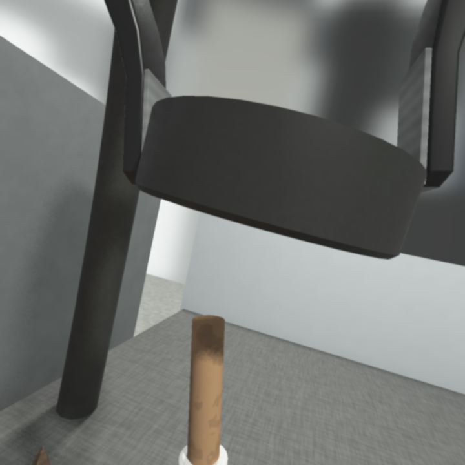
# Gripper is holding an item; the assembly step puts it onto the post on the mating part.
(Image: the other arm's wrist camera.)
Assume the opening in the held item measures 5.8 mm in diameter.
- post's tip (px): (208, 319)
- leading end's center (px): (261, 220)
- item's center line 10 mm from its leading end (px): (278, 160)
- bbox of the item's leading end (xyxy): [135, 187, 396, 261]
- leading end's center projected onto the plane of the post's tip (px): (256, 322)
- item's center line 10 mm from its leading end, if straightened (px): (263, 159)

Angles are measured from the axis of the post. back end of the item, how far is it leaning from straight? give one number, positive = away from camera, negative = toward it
-5.8°

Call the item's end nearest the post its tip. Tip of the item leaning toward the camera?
No

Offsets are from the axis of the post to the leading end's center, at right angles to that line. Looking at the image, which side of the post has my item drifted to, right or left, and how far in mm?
Right, 8.0 mm

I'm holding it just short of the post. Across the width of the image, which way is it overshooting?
To the right.

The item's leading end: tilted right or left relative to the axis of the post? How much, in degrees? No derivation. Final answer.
left, 13.0°

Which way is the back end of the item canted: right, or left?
It's canted right.

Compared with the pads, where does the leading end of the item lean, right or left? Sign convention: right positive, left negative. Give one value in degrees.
-13.8
